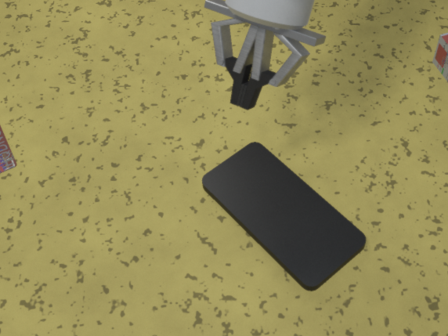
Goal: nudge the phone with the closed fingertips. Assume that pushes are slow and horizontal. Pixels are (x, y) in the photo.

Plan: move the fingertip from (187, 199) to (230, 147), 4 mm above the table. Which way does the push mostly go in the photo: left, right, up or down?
up

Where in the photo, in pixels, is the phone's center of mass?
(280, 210)

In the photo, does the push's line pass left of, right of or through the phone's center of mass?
Left of it

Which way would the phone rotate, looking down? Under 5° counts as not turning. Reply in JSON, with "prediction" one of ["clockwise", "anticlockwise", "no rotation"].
{"prediction": "clockwise"}
